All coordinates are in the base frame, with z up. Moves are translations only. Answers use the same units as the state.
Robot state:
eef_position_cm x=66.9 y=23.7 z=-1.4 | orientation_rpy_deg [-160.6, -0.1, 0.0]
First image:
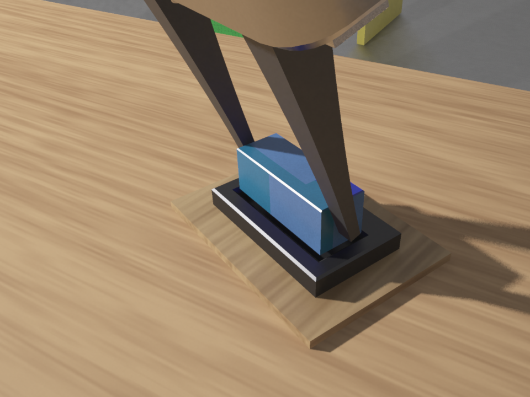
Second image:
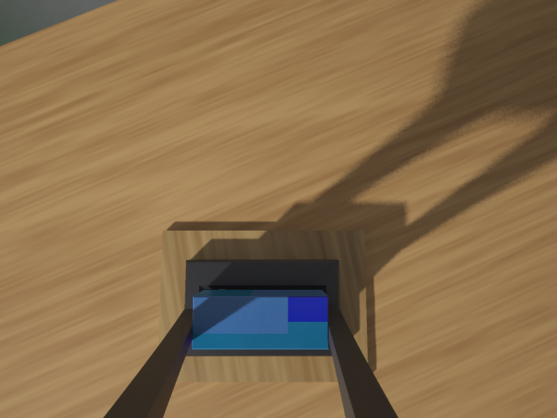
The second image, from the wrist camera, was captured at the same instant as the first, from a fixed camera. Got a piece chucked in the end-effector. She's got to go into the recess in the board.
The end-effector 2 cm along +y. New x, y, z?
x=66.9 y=25.7 z=-1.4
